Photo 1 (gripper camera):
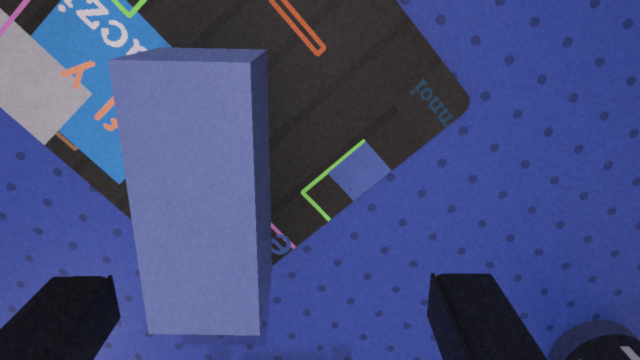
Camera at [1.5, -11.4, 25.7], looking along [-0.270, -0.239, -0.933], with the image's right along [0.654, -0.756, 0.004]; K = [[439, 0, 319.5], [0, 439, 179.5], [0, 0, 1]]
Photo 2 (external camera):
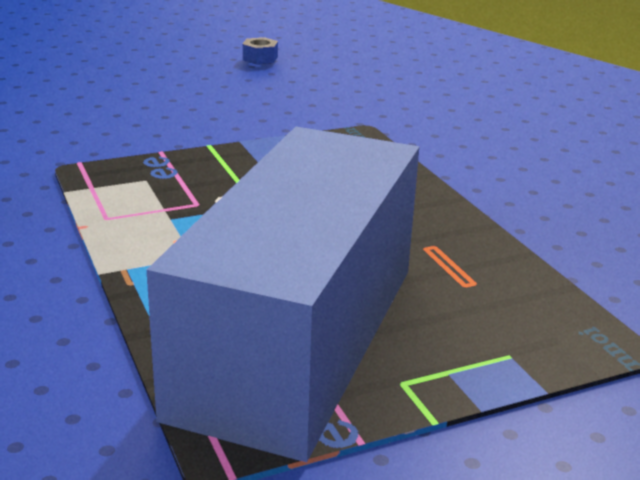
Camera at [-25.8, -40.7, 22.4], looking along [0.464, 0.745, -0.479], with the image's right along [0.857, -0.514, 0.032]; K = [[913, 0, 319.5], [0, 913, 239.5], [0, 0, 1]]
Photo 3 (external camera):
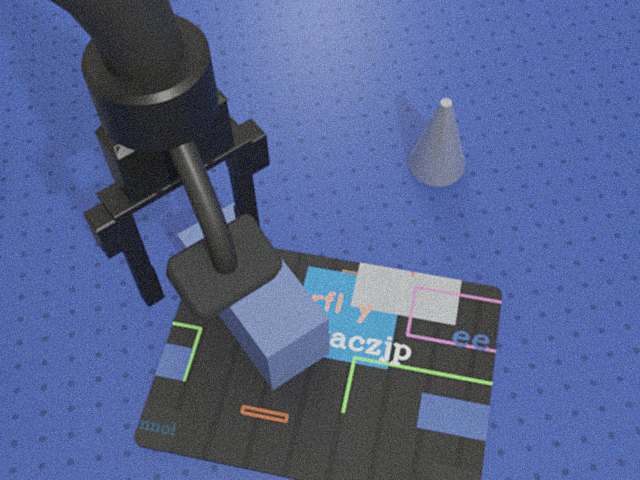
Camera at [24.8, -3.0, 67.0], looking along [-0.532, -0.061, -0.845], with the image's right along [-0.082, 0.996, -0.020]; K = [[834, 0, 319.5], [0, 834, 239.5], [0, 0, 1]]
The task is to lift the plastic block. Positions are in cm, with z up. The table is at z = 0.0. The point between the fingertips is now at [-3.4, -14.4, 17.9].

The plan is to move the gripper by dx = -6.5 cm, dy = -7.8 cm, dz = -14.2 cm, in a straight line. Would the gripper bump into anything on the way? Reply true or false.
true

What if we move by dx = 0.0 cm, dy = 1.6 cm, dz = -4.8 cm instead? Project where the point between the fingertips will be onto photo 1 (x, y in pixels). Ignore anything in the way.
[246, 170]

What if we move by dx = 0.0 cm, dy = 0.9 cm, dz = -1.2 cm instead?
[247, 243]
